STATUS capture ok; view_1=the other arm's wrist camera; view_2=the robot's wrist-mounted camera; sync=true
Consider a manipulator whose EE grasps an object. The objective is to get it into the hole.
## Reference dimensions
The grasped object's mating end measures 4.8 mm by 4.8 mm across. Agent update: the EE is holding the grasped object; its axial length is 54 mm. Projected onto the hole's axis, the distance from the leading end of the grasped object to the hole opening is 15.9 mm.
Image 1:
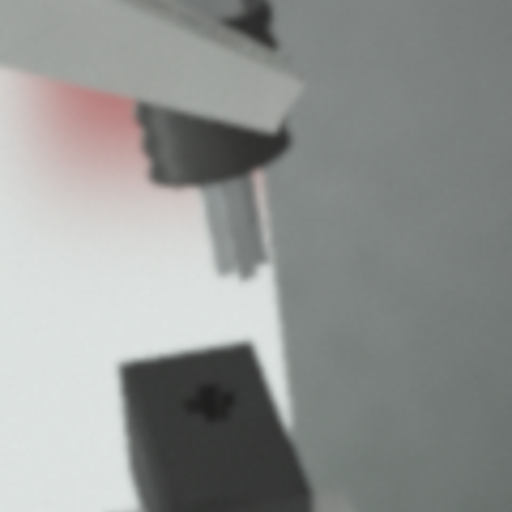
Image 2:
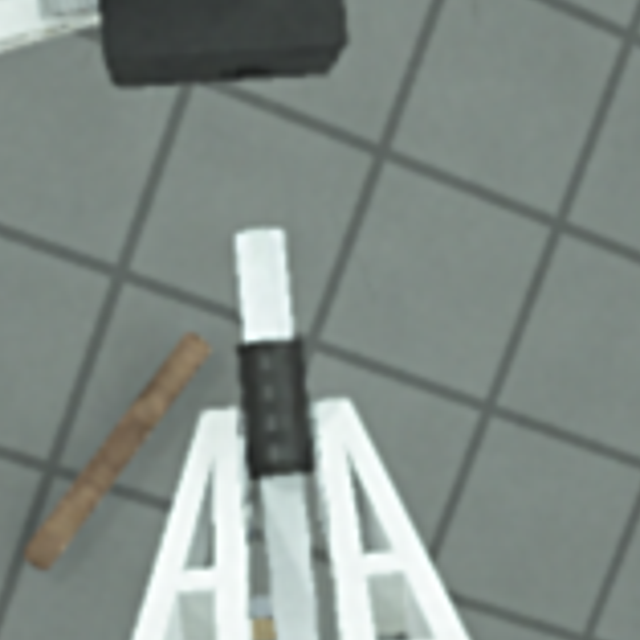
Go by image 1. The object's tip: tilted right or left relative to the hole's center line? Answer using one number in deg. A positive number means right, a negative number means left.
+7
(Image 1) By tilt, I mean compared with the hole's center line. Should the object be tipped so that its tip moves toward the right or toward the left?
Its tip should move toward the left.
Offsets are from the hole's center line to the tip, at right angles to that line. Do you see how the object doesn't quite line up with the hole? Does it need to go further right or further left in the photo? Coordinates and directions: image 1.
It needs to go further left.
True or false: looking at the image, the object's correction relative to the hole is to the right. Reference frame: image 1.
False
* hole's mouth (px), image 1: (212, 402)
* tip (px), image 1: (241, 265)
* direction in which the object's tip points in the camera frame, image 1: [0.11, 0.67, 0.74]
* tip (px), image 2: (259, 233)
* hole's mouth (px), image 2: (248, 72)
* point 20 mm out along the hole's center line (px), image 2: (265, 271)
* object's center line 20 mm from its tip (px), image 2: (277, 424)
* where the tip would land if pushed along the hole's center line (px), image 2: (245, 77)
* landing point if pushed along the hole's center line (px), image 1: (245, 397)
